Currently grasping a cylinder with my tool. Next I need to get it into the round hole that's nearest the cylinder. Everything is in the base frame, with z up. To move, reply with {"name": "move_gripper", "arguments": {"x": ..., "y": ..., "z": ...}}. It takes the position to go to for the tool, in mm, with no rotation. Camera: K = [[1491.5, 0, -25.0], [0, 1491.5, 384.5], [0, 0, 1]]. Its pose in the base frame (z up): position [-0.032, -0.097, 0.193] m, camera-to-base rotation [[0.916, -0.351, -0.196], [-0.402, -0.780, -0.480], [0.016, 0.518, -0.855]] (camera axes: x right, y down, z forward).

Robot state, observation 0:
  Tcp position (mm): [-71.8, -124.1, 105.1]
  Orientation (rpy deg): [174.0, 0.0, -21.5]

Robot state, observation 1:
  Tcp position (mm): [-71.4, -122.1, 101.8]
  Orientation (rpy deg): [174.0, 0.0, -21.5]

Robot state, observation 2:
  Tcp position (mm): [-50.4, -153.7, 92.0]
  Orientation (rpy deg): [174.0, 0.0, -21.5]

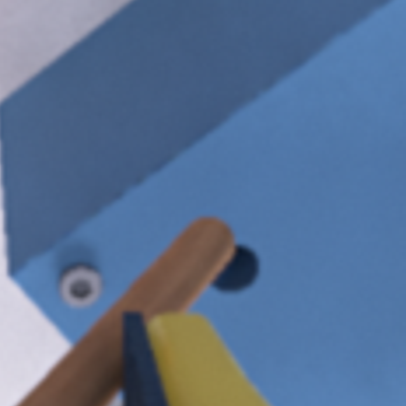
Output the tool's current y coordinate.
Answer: -153.7
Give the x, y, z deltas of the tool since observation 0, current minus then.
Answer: [21.4, -29.6, -13.1]
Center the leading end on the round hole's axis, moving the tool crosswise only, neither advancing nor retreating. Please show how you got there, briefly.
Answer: Now at [-50.4, -153.7, 92.0]
Move by [0.8, -9.5, 0.0]
x: -50.4 + 0.8 = -49.6
y: -153.7 - 9.5 = -163.2
z: 92.0 + 0.0 = 92.0
Answer: {"name": "move_gripper", "arguments": {"x": -49.6, "y": -163.2, "z": 92.0}}
